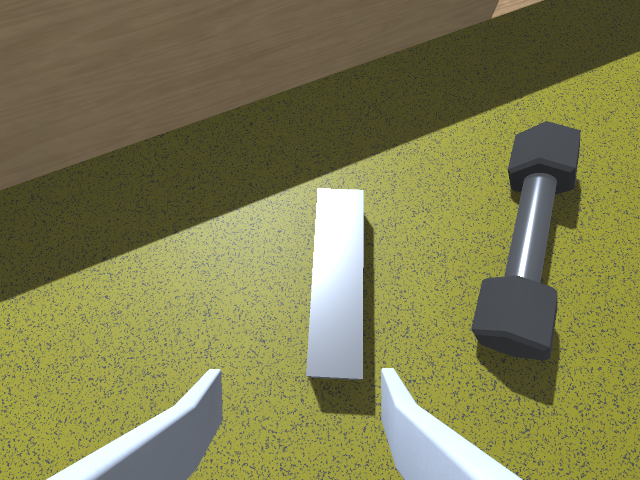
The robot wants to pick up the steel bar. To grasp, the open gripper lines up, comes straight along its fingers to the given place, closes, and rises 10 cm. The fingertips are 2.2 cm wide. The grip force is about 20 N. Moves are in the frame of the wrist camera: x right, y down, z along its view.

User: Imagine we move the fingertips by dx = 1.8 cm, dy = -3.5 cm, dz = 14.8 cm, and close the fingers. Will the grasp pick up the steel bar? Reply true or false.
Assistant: true

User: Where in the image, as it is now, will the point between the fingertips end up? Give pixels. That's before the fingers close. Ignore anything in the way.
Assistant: (332, 272)
